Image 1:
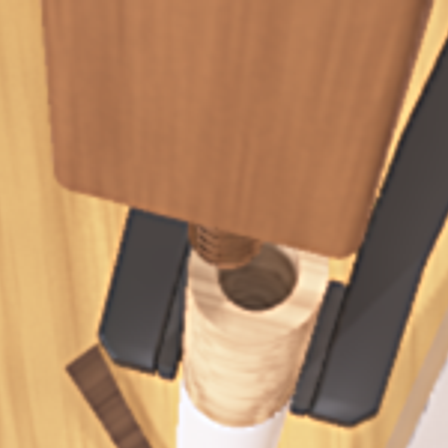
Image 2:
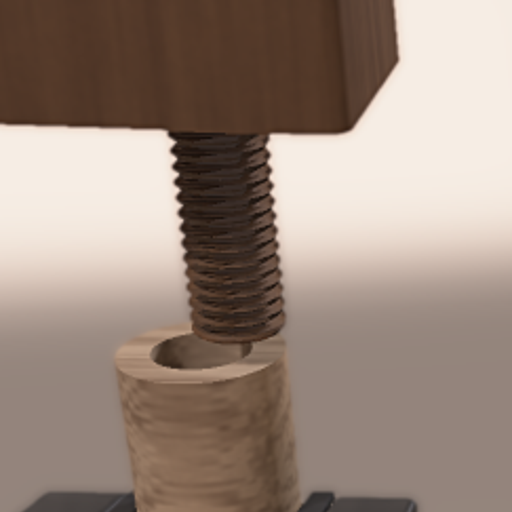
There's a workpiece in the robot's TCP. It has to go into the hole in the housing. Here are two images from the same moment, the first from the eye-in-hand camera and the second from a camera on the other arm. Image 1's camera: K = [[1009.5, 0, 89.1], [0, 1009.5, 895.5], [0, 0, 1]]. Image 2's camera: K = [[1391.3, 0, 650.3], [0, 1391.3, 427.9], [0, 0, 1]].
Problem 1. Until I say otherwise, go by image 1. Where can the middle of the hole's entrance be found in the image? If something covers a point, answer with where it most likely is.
[258, 269]
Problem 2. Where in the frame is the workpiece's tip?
[227, 231]
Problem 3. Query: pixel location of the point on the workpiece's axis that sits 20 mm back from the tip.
[246, 70]
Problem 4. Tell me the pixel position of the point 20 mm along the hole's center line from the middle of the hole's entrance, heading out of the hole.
[284, 129]
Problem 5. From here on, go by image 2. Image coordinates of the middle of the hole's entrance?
[201, 350]
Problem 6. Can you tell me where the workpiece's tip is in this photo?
[239, 327]
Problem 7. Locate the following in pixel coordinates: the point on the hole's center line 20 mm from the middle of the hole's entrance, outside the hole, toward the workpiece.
[173, 118]
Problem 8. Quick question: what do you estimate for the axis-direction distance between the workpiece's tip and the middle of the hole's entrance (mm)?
3 mm
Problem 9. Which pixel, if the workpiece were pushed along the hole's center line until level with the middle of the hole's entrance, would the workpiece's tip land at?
[242, 356]
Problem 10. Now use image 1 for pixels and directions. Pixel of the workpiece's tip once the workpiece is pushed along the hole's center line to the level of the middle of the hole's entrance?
[225, 247]
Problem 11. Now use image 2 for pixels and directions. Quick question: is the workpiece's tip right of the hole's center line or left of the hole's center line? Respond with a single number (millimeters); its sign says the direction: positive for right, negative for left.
3
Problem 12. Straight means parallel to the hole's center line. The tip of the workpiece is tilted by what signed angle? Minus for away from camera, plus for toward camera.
-2°
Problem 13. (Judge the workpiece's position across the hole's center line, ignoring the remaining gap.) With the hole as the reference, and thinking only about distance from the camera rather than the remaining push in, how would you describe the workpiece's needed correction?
Further from the camera
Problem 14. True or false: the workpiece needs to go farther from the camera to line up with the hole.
True
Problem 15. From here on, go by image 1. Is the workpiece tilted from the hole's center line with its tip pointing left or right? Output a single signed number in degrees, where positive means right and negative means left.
0
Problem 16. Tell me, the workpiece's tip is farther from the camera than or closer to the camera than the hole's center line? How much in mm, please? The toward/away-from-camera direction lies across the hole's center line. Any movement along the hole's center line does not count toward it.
Farther, 2 mm
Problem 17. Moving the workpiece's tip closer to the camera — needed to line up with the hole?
Yes
